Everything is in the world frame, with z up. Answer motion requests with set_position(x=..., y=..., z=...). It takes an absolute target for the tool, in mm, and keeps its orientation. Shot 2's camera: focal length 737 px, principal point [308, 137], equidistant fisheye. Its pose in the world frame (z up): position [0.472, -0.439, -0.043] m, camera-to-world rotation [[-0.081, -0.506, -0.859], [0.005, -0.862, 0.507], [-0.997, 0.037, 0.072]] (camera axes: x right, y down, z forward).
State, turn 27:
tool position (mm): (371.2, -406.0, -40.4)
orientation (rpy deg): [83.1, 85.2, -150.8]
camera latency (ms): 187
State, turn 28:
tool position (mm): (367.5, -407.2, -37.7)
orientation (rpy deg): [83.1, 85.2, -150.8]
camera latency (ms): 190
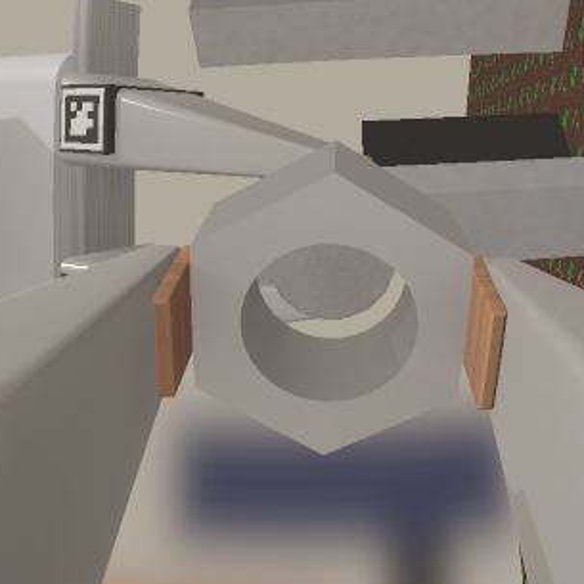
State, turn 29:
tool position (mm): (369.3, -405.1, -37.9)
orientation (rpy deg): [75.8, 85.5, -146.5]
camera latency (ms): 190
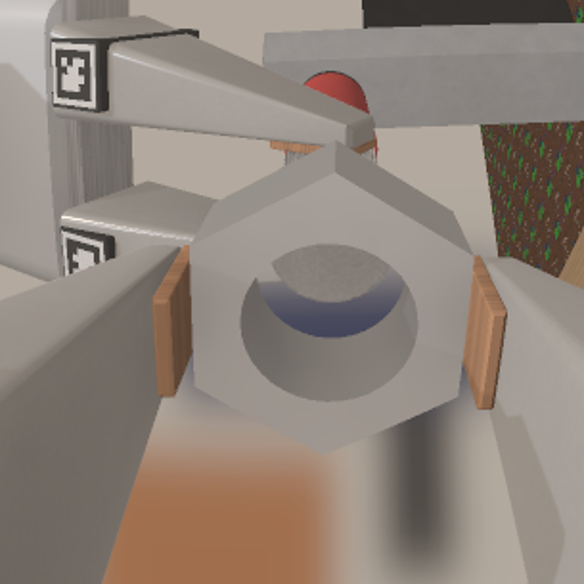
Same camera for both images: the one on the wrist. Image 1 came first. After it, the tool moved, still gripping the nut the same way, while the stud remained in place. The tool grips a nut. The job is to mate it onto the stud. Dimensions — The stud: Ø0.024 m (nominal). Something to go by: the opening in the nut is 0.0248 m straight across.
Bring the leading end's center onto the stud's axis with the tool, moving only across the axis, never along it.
set_position(x=369.2, y=-405.2, z=-37.9)

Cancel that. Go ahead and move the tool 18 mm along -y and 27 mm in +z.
set_position(x=369.3, y=-423.1, z=-10.9)
